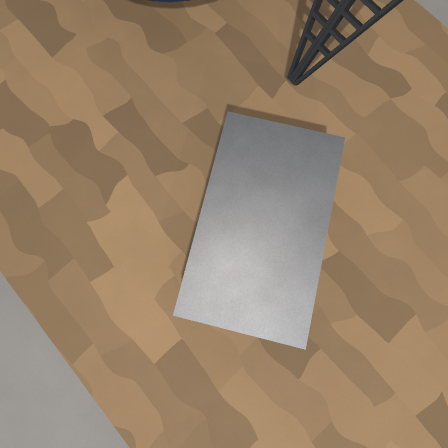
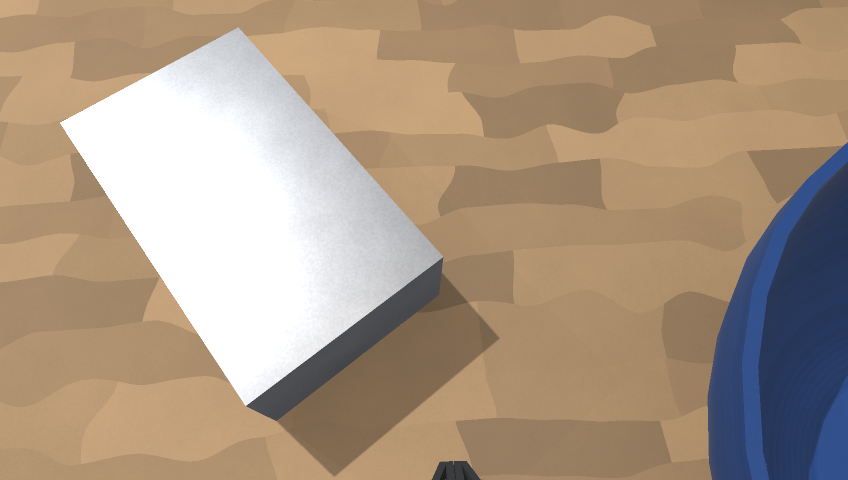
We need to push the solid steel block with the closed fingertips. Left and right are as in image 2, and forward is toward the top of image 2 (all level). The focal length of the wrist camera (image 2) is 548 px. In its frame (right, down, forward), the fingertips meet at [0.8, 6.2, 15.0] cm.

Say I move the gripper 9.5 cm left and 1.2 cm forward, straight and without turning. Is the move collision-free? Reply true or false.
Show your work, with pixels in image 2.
Path of the gripper's tip: [453, 468] to [112, 423]
Height above the table: 0.8 cm to 0.8 cm
Nothing is in the way.
Answer: true
